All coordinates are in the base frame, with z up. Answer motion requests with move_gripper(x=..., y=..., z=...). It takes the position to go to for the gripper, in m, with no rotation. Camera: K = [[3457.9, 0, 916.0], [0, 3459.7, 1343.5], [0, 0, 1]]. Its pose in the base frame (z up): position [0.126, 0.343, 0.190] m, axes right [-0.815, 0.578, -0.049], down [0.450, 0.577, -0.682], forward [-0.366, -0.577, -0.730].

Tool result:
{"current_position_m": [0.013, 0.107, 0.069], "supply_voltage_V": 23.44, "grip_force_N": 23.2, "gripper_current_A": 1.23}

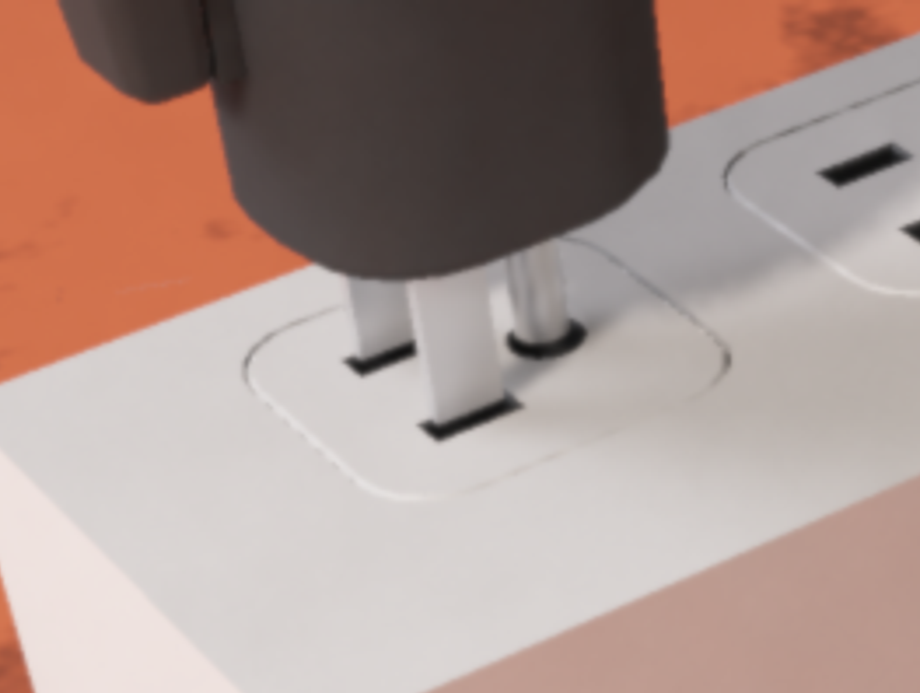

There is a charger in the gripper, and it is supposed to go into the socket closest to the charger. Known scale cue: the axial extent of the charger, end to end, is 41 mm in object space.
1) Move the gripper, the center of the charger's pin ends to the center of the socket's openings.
move_gripper(x=0.013, y=0.108, z=0.069)
